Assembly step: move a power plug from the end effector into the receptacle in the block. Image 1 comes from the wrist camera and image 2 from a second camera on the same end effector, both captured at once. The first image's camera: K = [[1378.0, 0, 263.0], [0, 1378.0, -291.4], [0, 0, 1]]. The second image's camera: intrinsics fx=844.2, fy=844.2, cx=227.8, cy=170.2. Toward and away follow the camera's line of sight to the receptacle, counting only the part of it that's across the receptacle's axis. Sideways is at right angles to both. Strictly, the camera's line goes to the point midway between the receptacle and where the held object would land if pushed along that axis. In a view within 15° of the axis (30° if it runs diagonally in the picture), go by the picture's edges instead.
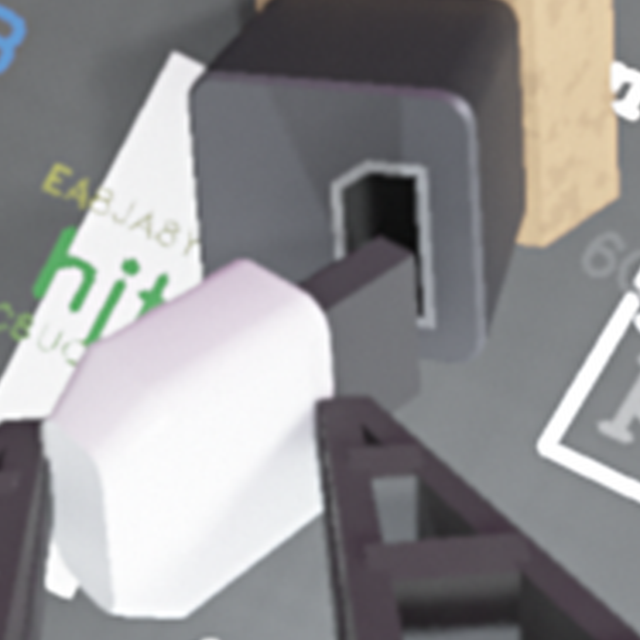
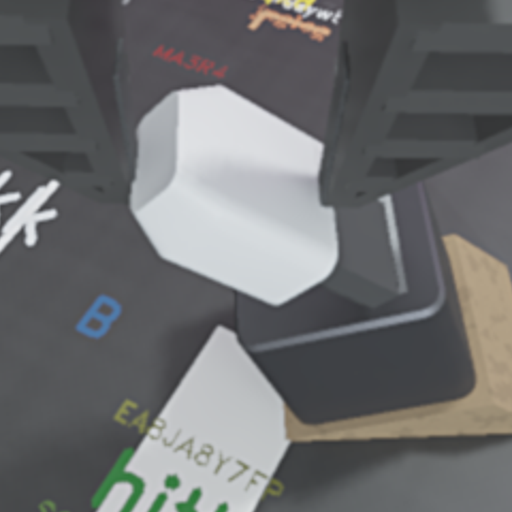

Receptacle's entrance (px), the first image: (382, 242)
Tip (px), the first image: (390, 307)
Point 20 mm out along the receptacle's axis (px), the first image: (330, 348)
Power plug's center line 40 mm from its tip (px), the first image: (86, 510)
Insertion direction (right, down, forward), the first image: [0.33, -0.16, 0.93]
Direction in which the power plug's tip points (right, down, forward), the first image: [0.74, -0.17, 0.65]
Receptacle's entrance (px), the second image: (364, 248)
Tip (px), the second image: (372, 259)
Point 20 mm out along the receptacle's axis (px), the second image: (328, 173)
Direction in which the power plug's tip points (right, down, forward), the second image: [0.77, 0.39, 0.51]
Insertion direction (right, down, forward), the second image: [0.37, 0.61, 0.71]
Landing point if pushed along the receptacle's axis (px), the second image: (378, 273)
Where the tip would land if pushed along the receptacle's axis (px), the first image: (399, 287)
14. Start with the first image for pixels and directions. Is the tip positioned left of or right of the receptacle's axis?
Right
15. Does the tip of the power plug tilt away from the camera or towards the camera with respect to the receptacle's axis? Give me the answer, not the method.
Towards
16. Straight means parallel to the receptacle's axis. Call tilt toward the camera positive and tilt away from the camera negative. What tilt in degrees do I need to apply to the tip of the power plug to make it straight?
-14°
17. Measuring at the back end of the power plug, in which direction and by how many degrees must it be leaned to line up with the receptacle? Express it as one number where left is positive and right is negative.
-25°
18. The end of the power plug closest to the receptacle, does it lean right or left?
It leans right.
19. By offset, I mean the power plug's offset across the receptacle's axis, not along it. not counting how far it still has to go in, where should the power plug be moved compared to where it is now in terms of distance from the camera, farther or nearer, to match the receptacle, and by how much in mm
nearer, 3.9 mm
